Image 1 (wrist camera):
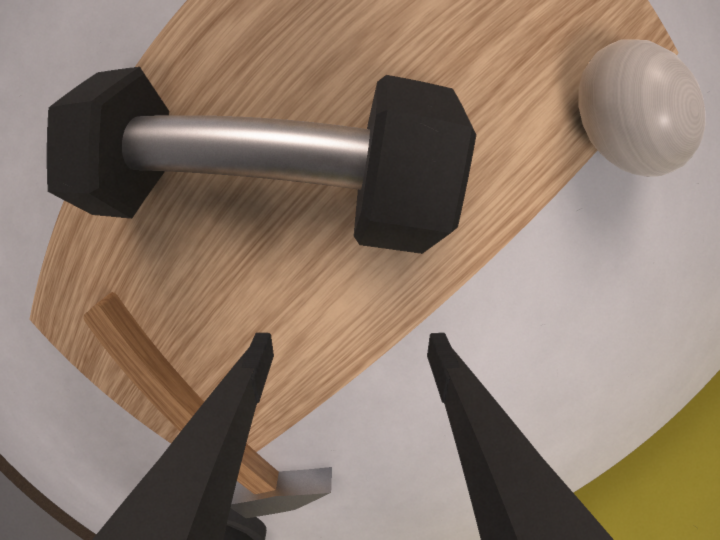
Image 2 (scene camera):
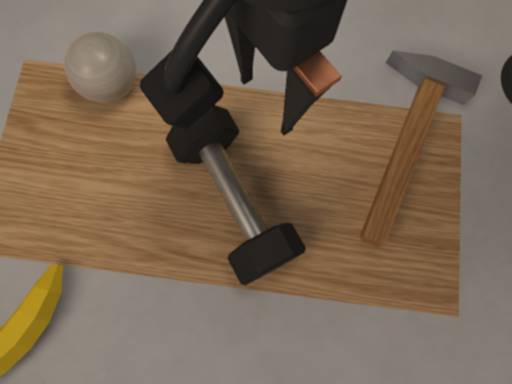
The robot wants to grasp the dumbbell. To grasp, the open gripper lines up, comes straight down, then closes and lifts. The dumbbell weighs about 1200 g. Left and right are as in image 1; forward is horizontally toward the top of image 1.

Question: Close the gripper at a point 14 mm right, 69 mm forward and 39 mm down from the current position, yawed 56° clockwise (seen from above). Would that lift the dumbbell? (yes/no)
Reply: no
